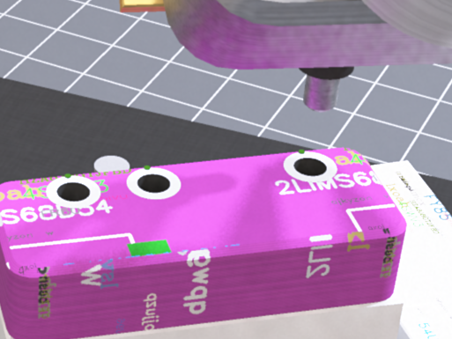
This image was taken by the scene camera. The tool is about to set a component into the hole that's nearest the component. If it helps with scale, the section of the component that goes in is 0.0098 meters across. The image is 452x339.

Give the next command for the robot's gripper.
It's lined up and straight, so slide it straight in.
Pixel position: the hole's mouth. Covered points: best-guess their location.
(310, 166)
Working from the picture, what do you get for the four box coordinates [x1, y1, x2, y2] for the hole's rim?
[293, 157, 326, 176]
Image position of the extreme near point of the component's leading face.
(318, 111)
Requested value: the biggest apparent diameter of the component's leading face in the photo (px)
24 px
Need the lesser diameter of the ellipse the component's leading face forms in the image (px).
12 px
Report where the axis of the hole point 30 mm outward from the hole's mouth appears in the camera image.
(322, 82)
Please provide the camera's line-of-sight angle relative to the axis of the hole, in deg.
56°
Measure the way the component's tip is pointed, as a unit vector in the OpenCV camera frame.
[-0.01, 0.81, 0.59]
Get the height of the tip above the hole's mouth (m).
0.0218 m
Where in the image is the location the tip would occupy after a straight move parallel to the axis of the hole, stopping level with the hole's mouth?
(310, 166)
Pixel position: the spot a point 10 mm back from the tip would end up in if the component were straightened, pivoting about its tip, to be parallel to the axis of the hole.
(323, 76)
